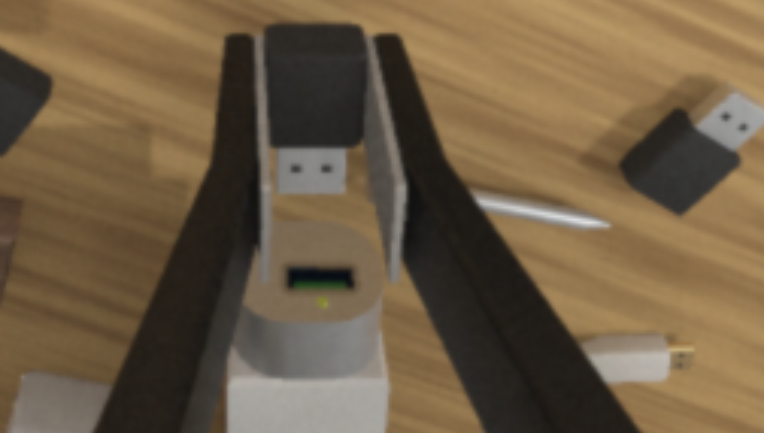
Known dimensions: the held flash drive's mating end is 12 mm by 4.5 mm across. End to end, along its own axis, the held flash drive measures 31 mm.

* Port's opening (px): (320, 278)
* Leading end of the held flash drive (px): (309, 184)
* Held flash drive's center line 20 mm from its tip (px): (312, 94)
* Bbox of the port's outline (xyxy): [285, 267, 355, 290]
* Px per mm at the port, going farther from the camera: 4.3
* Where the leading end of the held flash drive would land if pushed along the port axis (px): (305, 284)
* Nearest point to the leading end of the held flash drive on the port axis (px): (324, 179)
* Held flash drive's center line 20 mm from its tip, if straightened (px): (312, 94)

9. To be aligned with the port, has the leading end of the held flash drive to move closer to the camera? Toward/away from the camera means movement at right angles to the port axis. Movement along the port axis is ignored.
No

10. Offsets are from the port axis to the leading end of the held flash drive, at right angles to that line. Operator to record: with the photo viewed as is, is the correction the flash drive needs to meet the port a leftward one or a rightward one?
Rightward

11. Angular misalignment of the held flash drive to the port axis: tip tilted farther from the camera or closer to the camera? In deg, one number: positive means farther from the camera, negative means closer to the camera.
0

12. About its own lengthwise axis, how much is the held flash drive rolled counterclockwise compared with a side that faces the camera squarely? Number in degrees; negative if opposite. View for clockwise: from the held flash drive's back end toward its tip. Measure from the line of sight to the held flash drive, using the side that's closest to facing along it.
6
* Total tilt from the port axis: 0°
